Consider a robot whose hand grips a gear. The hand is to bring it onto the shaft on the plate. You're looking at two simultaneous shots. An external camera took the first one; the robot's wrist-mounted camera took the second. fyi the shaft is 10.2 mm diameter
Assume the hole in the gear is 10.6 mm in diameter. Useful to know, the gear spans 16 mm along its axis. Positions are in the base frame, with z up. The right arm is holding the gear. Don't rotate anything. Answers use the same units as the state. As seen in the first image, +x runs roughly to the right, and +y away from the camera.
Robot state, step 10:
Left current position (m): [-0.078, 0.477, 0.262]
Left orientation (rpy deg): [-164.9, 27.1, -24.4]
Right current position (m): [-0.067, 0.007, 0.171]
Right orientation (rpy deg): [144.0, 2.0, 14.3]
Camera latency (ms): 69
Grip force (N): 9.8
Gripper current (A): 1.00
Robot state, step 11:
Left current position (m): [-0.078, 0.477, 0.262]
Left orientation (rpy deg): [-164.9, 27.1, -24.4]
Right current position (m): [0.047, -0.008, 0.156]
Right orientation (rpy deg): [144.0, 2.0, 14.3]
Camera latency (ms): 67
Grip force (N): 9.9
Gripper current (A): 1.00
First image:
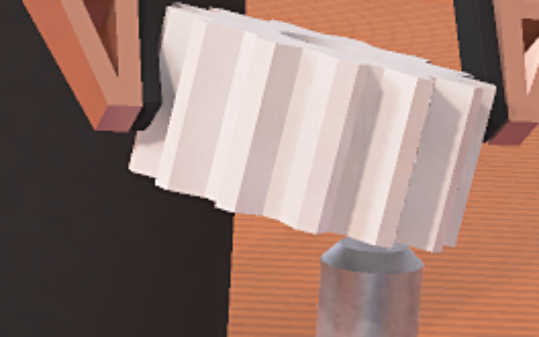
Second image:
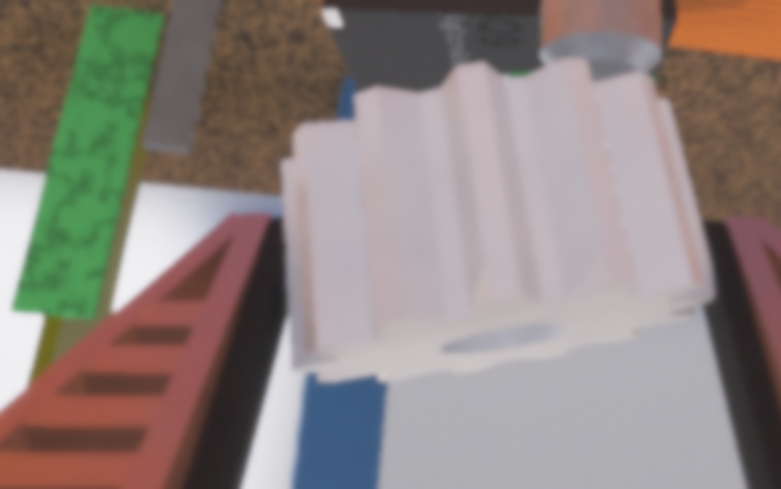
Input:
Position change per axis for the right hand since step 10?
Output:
[0.114, -0.015, -0.015]

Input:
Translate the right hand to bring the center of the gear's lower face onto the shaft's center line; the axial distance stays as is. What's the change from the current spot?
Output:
[0.009, 0.006, 0.000]
